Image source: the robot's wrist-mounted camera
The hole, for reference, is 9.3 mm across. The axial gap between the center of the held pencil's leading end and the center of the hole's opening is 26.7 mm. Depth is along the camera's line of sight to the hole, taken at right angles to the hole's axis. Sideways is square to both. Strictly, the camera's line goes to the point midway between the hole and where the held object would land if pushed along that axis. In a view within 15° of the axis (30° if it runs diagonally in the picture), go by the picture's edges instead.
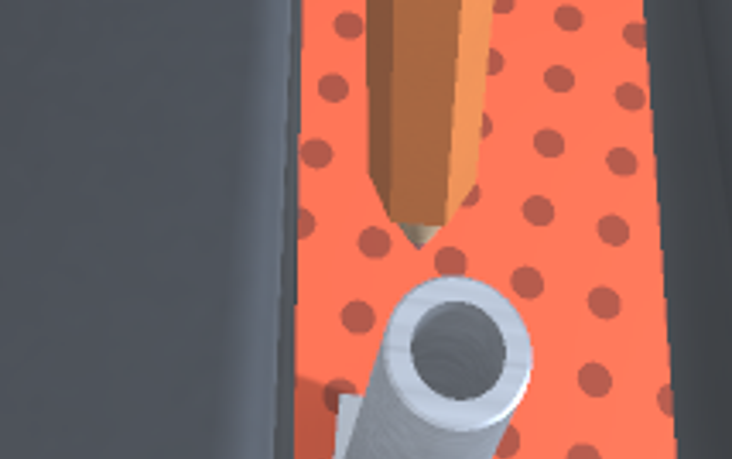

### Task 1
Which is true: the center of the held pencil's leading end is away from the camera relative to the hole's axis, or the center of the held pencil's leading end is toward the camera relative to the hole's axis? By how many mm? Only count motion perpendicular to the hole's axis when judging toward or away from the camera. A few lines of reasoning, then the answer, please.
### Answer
Leading end at (418, 244), hole at (458, 349)
Gap along the axis ≈ 26.7 mm
Pushed straight in, it lands at (383, 352)
Its miss has a component of 33.3 px toward the camera
Scale that way ≈ 10.45 px/mm
Offset = 33.3 / 10.45 = 3.2 mm
So: Toward, 3.2 mm

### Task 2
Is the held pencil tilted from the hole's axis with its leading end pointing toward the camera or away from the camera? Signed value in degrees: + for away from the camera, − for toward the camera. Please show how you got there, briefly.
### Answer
Leading end at (418, 244)
30 mm back along its center line: (425, 101)
If it were straight, that would be at (469, 88)
The difference has a component of 27.2 px toward the camera
At about 12.31 px/mm, that's 27.2 / 12.31 = 2.2 mm
Its rear end leans asin(2.2 / 30) = 4° that way, so its leading end points away from the camera
So: 4

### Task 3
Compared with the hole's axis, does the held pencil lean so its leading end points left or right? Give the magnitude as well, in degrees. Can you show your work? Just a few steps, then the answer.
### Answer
Leading end at (418, 244)
30 mm back along its center line: (425, 101)
If it were straight, that would be at (469, 88)
The difference has a component of 36.9 px left
At about 13.42 px/mm, that's 36.9 / 13.42 = 2.7 mm
Its rear end leans asin(2.7 / 30) = 5° that way, so its leading end points right
So: Right, 5 deg

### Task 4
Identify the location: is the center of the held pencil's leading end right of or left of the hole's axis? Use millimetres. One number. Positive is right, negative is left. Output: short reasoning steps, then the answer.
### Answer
Leading end at (418, 244), hole at (458, 349)
Gap along the axis ≈ 26.7 mm
Pushed straight in, it lands at (383, 352)
Its miss has a component of 69.7 px left
Scale that way ≈ 10.52 px/mm
Offset = 69.7 / 10.52 = 6.6 mm
So: -6.6
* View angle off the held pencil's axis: 20 deg
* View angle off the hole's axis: 21 deg
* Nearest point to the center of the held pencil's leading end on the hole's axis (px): (502, 241)
